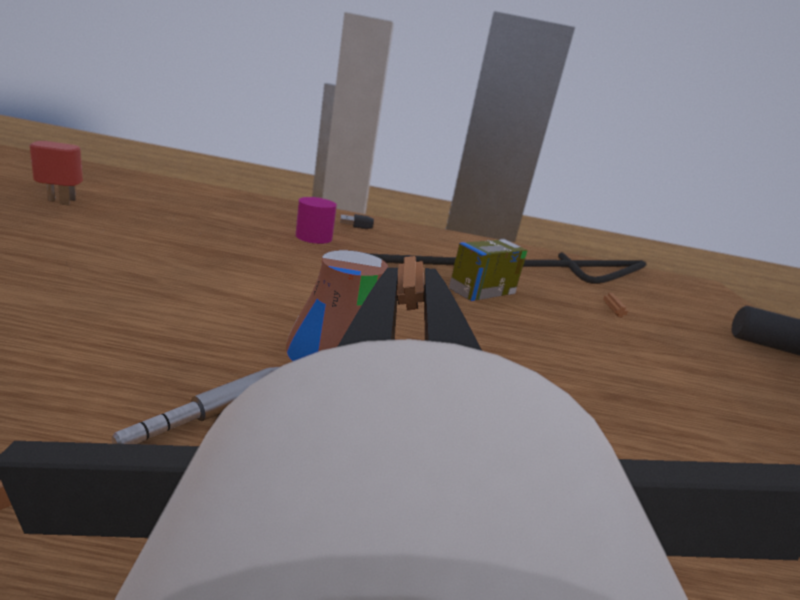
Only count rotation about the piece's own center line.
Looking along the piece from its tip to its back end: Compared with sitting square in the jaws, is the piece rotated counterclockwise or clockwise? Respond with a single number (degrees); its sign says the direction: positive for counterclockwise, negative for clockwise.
-9
